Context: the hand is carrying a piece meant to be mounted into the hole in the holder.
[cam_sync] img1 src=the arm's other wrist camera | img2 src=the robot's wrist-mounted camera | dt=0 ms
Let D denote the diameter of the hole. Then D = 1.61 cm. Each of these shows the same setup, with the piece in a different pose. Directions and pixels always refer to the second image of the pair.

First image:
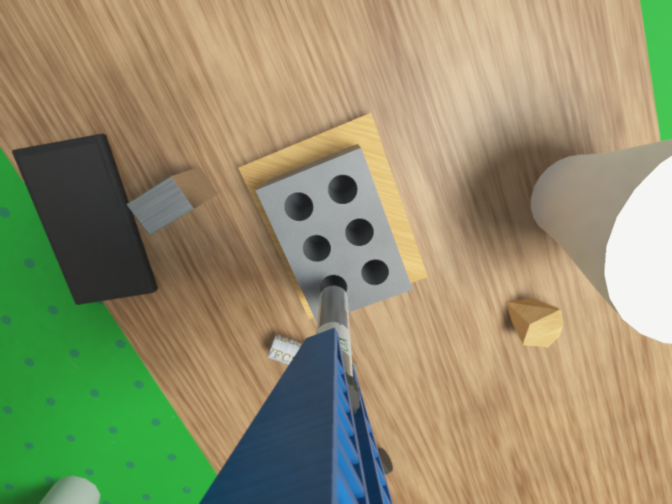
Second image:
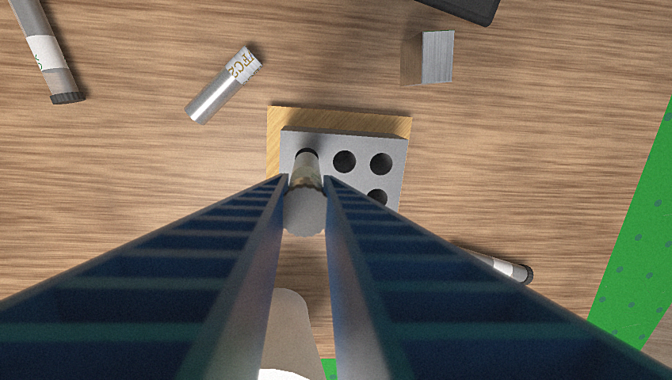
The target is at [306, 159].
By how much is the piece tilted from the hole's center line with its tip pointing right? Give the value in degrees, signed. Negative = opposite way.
0
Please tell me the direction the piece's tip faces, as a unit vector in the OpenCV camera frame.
[-0.07, -0.29, 0.95]
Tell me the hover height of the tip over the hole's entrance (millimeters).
14.4

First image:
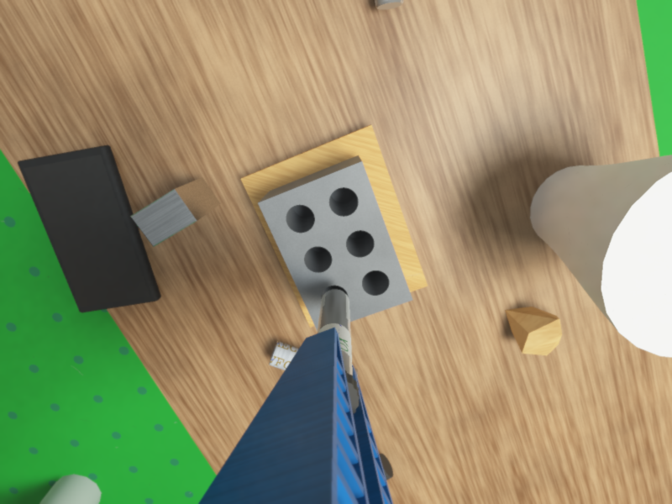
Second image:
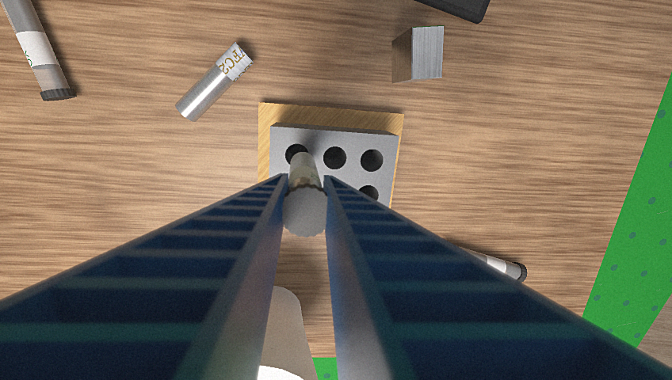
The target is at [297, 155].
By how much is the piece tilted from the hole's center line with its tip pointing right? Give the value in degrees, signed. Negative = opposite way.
-2
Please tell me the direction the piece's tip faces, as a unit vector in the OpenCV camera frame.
[-0.11, -0.29, 0.95]
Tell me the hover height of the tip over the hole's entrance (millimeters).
15.3

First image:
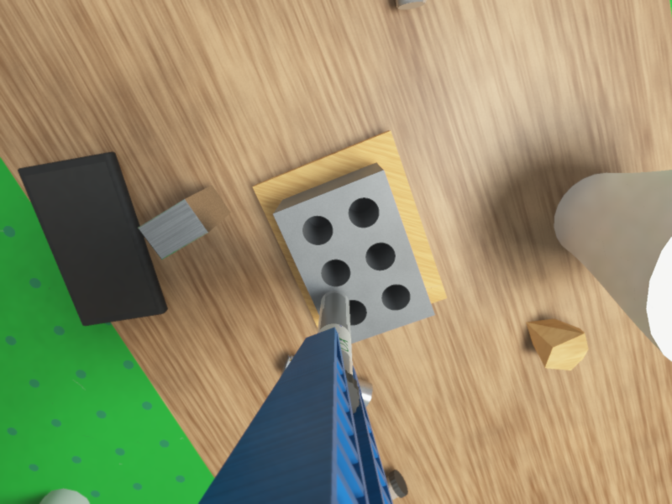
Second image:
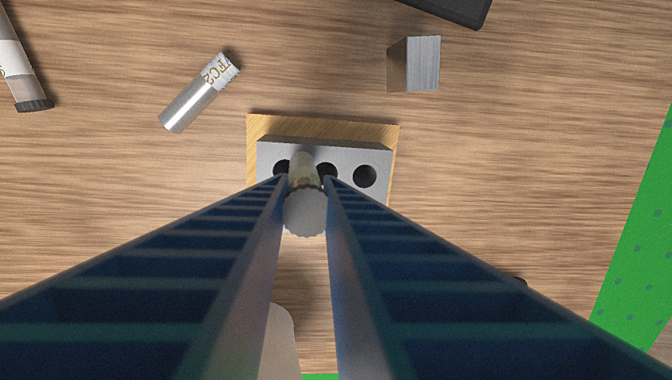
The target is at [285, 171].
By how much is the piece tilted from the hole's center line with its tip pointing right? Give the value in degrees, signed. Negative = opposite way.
-3
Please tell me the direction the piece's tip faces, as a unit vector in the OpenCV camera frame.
[-0.12, -0.30, 0.95]
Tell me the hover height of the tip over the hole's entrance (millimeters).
1.9

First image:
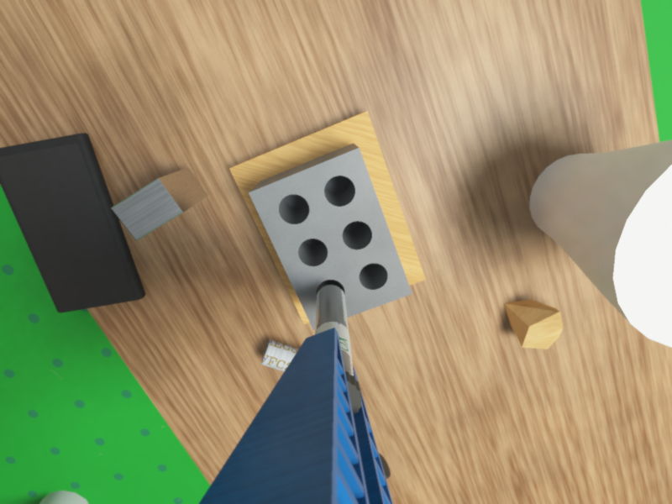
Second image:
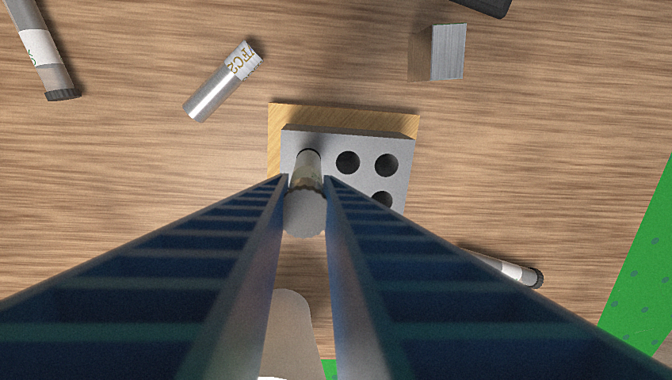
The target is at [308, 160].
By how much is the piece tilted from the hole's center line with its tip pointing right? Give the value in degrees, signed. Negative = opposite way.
0
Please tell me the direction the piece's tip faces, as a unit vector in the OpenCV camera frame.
[-0.05, -0.31, 0.95]
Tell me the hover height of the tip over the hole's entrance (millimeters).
5.8
